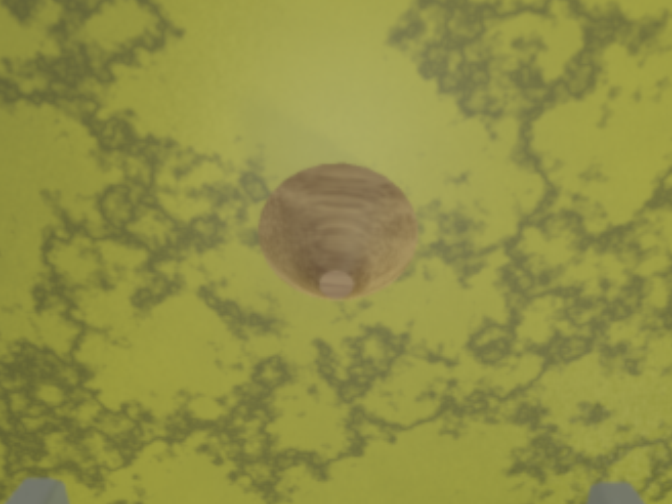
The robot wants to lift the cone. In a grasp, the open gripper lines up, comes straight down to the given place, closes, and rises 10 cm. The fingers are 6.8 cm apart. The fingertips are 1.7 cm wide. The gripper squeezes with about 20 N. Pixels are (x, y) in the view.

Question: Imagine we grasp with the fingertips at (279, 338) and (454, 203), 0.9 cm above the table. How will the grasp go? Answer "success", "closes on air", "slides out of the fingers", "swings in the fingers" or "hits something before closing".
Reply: slides out of the fingers
